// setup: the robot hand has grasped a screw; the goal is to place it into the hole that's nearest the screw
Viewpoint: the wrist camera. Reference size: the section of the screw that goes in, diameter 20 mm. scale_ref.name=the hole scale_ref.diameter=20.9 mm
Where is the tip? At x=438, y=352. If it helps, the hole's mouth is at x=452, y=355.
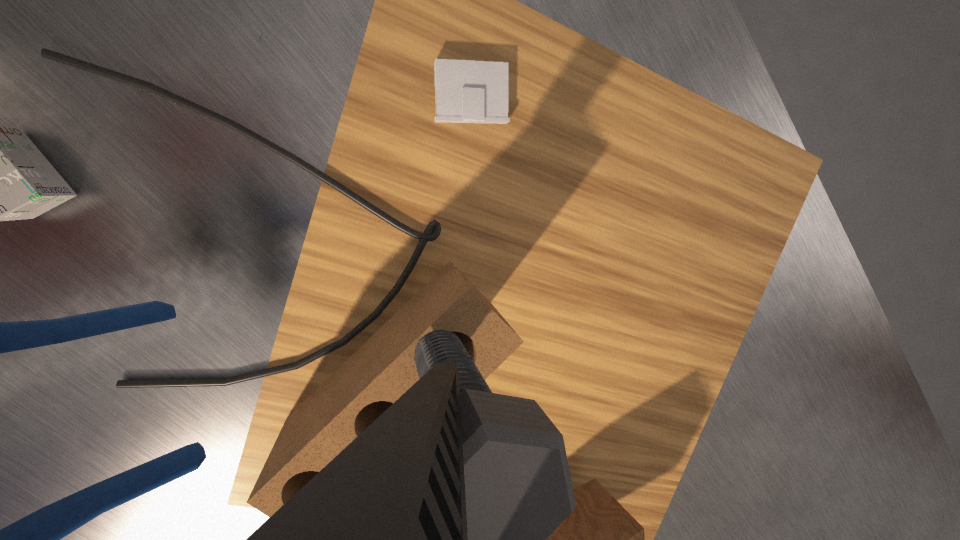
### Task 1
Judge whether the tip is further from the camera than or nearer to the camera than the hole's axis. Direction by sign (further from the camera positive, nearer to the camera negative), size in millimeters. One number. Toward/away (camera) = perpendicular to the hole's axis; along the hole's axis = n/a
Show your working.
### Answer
Tip at x=438, y=352, hole at x=452, y=355
Gap along the axis ≈ 6.3 mm
Pushed straight in, it lands at x=437, y=346
Its miss has a component of 13.2 px nearer to the camera
Scale that way ≈ 2.26 px/mm
Offset = 13.2 / 2.26 = 5.8 mm
Answer: -5.8
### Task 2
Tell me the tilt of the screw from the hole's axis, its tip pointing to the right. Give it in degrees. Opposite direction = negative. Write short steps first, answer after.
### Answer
Tip at x=438, y=352
50 mm back along its center line: x=468, y=421
If it were straight, that would be at x=458, y=424
The difference has a component of 10.5 px to the right
At about 3.7 px/mm, that's 10.5 / 3.7 = 2.8 mm
Its tail end leans asin(2.8 / 50) = 3° that way, so its tip points to the left
Answer: -3
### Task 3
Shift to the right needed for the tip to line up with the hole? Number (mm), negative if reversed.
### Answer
4.7
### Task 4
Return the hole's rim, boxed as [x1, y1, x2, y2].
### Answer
[427, 331, 476, 378]
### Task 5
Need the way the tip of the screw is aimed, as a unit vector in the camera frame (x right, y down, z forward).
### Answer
[-0.26, -0.18, 0.95]
